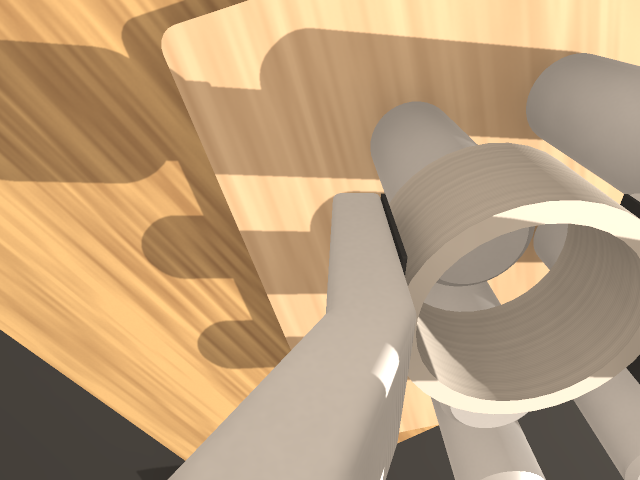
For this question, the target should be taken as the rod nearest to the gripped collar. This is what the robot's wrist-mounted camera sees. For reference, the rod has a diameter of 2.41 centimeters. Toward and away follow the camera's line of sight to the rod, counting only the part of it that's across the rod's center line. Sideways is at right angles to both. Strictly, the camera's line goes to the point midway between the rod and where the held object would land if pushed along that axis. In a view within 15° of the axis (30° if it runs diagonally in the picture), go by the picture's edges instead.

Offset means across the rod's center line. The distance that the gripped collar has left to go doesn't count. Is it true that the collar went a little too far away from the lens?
Yes
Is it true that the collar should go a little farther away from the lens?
No
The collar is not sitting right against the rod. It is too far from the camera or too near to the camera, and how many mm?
Too far from the camera, by 1.3 mm.
